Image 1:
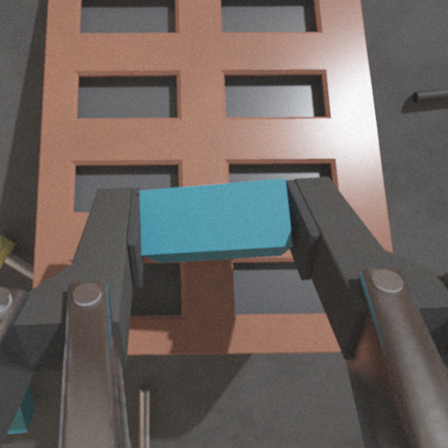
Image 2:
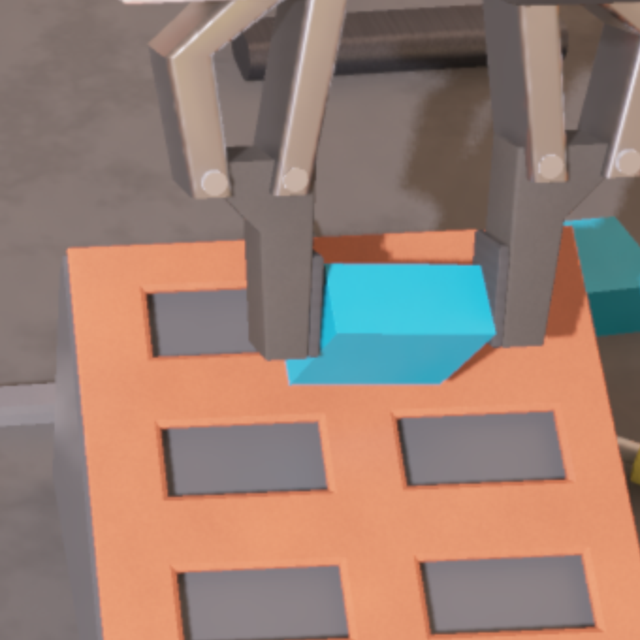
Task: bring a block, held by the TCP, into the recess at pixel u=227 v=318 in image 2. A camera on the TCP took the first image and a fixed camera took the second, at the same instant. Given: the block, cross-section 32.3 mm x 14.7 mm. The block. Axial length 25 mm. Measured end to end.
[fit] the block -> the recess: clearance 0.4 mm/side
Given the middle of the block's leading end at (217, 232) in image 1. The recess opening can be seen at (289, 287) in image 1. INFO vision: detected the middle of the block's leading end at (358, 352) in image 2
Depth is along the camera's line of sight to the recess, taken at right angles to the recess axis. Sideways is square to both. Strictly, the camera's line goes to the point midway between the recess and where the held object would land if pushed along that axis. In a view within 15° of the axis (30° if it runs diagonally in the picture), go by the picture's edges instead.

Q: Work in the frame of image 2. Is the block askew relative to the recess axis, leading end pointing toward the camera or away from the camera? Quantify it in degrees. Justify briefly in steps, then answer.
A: Leading end at (358, 352)
20 mm back along its center line: (399, 309)
If it were straight, that would be at (381, 310)
The difference has a component of 8.6 px away from the camera
At about 4.58 px/mm, that's 8.6 / 4.58 = 1.9 mm
Its tail end leans asin(1.9 / 20) = 5° that way, so its leading end points toward the camera
So: 5° toward

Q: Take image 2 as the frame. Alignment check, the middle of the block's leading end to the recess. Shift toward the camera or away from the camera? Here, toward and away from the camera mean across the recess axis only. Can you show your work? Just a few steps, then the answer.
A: Image 2: leading end at (358, 352), recess at (227, 318)
Image 1: leading end at (217, 232), recess at (289, 287)
Let g be the gap along the axis, d the offset away from image 2's camera, and s the offset to the right in image 2
s ≈ 27.2 mm
In image 2 it looks 2.6 mm out along the axis: 0.45 g + 0.89 d - 0.07 s = 2.6
In image 1 it looks -17.2 mm out along the axis: 0.29 g - 0.5 d - 0.81 s = -17.2
Solving: g = 13.6 mm, d = -1.8 mm
So: Away

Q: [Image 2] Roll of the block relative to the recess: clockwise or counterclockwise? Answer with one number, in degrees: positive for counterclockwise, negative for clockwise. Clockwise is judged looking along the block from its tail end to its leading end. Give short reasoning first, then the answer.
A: Across its leading end, its midline runs from (352, 319) to (365, 385)
Matched to the recess, that would run from (353, 319) to (363, 385)
So it's rolled about 2° counterclockwise
So: 2

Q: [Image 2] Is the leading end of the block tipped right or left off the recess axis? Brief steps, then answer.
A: Leading end at (358, 352)
20 mm back along its center line: (399, 309)
If it were straight, that would be at (381, 310)
The difference has a component of 16.4 px right
At about 5.31 px/mm, that's 16.4 / 5.31 = 3.1 mm
Its tail end leans asin(3.1 / 20) = 9° that way, so its leading end points left
So: Left
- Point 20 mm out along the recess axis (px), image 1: (314, 286)
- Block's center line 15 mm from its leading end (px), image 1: (214, 224)
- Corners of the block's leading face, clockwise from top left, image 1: (158, 210), (275, 201), (281, 256), (160, 262)
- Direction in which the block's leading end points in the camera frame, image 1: [0.18, 0.20, 0.96]
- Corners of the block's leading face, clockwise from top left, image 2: (277, 319), (426, 319), (439, 385), (289, 385)
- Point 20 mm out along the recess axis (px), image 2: (242, 277)
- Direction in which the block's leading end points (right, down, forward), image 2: [-0.16, 0.40, 0.90]
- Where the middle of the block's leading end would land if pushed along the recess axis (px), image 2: (344, 377)
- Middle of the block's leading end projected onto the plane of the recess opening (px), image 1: (211, 238)

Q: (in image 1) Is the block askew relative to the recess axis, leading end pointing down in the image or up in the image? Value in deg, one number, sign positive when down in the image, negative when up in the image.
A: -1
